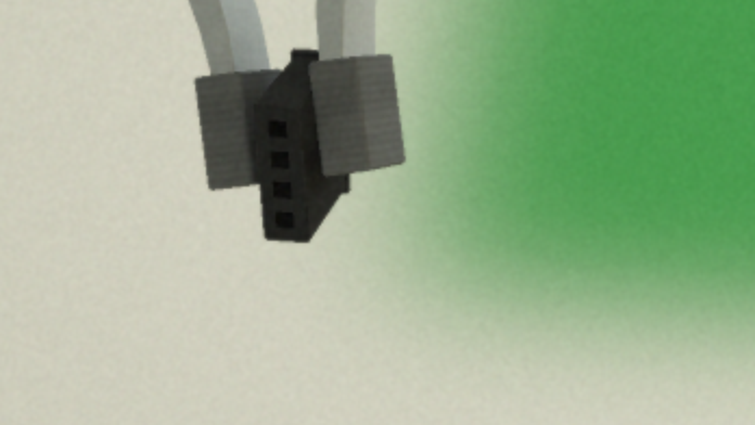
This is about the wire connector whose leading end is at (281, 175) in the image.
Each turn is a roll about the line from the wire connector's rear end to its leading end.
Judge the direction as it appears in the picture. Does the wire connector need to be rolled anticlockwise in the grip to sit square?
Yes
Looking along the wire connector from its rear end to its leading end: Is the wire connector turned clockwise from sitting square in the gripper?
No
